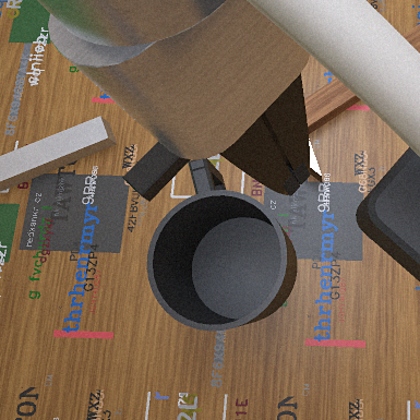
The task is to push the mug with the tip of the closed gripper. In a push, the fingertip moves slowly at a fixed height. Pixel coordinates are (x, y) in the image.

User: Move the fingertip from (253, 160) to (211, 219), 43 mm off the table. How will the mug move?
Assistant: It slides, and turns counterclockwise by about 30° (seen from above).
